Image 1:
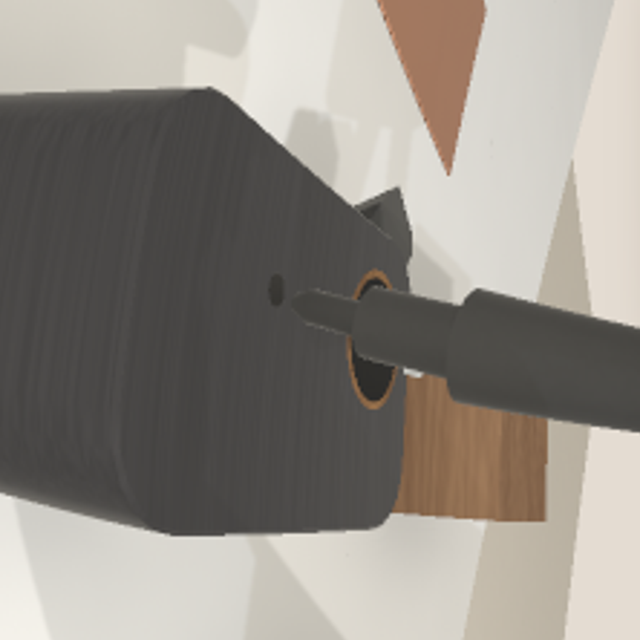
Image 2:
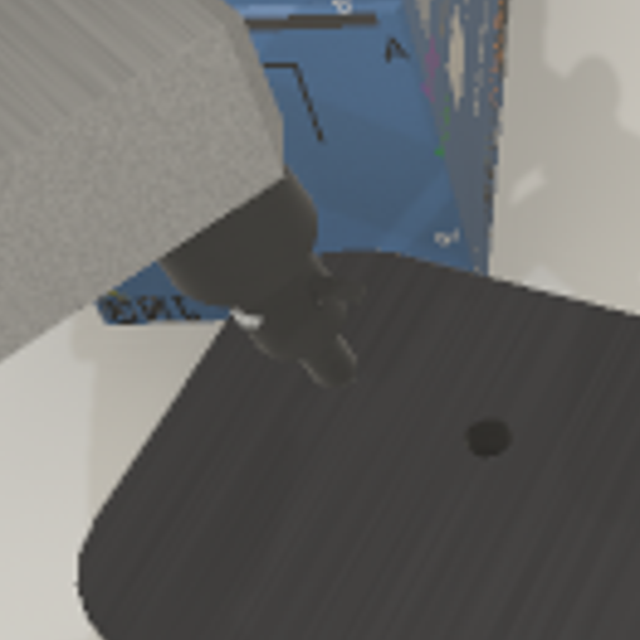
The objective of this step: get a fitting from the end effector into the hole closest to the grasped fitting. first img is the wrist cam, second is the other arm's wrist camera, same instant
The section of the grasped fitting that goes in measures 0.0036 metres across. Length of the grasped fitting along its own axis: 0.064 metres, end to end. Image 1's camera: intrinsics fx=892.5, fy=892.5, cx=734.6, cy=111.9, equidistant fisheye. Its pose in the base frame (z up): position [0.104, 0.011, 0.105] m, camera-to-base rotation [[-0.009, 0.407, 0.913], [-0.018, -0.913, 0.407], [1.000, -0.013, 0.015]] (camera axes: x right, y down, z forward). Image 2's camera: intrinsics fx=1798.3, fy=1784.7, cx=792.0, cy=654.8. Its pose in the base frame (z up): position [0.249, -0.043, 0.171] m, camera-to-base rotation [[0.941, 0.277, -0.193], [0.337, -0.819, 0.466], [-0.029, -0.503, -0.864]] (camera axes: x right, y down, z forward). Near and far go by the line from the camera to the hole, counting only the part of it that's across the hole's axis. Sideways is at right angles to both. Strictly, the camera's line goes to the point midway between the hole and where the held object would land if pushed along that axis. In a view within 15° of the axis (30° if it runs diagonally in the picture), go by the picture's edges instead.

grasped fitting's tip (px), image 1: [295, 302]
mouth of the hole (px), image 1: [276, 290]
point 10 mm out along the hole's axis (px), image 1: [356, 294]
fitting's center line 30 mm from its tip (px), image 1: [581, 369]
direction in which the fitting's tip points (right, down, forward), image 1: [-0.99, -0.14, 0.10]
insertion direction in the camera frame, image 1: [-1.00, 0.01, -0.02]
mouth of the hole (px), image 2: [488, 437]
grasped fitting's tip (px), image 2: [342, 378]
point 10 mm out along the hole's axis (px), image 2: [465, 358]
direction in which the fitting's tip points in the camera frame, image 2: [0.13, 0.36, 0.93]
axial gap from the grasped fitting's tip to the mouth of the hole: 7.6 mm
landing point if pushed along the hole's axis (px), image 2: [365, 438]
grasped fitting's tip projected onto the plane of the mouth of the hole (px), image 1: [232, 298]

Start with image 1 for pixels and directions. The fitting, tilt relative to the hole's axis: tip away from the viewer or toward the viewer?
away

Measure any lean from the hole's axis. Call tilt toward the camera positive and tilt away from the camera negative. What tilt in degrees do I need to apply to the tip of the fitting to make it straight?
+4°

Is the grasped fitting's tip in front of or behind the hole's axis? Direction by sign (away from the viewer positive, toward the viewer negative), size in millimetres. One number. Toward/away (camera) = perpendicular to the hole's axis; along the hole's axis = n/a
-9.9

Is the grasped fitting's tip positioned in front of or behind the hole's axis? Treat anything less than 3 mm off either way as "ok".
in front

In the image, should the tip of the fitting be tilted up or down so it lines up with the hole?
down

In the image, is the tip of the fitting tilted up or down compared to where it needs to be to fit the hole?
up

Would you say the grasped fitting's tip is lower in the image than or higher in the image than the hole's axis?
lower

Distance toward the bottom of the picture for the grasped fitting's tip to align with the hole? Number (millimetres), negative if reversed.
-1.2

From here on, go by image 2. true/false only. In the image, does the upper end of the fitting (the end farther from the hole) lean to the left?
true

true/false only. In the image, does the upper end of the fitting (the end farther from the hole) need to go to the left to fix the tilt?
false
